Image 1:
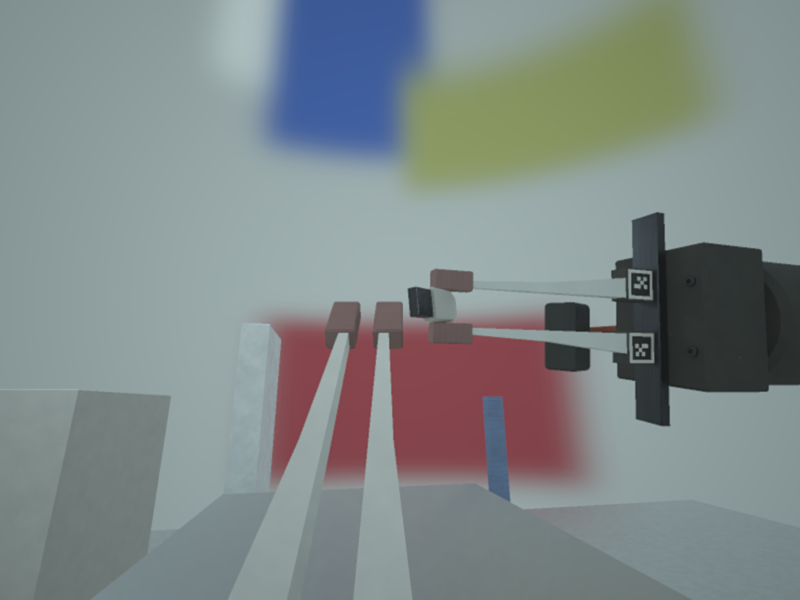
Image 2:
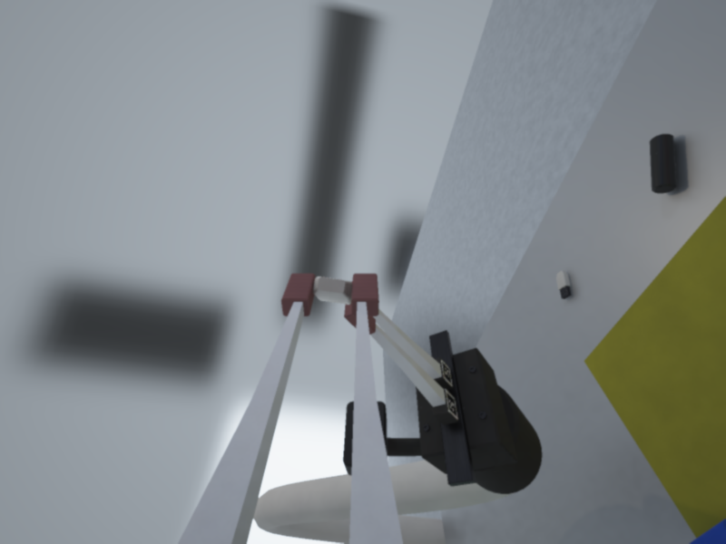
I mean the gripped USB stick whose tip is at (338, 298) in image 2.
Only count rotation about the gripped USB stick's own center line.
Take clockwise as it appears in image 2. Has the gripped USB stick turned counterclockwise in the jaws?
No

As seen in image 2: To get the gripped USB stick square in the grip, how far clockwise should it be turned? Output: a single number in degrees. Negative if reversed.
-8

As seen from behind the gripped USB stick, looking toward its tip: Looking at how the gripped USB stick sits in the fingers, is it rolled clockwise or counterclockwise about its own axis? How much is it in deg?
Clockwise, 8°

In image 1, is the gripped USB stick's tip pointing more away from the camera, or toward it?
Toward
